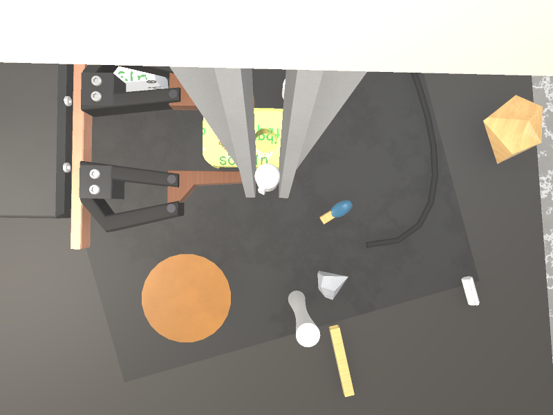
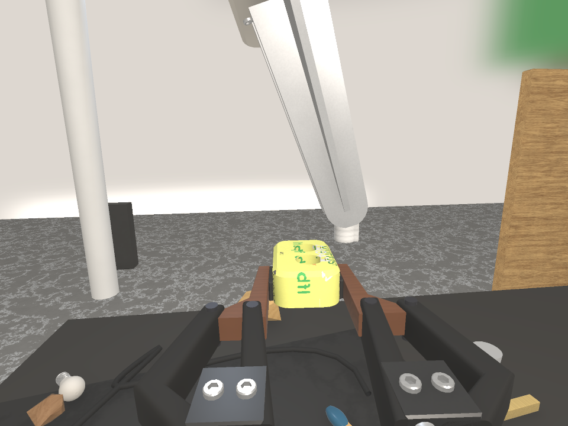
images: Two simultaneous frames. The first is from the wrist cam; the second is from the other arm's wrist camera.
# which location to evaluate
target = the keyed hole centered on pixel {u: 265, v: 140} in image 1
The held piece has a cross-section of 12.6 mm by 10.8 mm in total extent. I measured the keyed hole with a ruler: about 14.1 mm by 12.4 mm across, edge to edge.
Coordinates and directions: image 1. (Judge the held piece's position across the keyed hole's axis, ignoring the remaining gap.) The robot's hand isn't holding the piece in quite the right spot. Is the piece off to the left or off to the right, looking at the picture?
It's off to the right.
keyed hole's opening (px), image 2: (305, 247)
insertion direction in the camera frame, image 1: [-0.03, 0.00, 1.00]

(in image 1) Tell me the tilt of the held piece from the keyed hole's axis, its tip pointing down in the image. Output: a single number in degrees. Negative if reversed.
0
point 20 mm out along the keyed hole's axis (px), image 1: (265, 132)
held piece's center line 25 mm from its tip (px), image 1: (267, 176)
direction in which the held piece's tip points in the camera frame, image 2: [0.02, 0.98, 0.20]
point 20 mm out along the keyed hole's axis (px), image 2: (305, 210)
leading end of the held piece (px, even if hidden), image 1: (267, 180)

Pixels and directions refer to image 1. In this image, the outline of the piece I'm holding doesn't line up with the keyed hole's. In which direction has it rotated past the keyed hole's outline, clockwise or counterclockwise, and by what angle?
Clockwise, 23°.
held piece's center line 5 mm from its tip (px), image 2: (344, 231)
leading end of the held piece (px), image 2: (344, 240)

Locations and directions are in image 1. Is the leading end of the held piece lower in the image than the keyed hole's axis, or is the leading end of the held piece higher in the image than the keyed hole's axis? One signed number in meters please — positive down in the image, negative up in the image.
0.0207

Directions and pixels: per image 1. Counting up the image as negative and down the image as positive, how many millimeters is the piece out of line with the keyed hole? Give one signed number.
+20.7 mm
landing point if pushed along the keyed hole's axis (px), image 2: (344, 245)
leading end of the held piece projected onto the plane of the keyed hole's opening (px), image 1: (267, 181)
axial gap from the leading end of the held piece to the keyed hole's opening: 0.0029 m
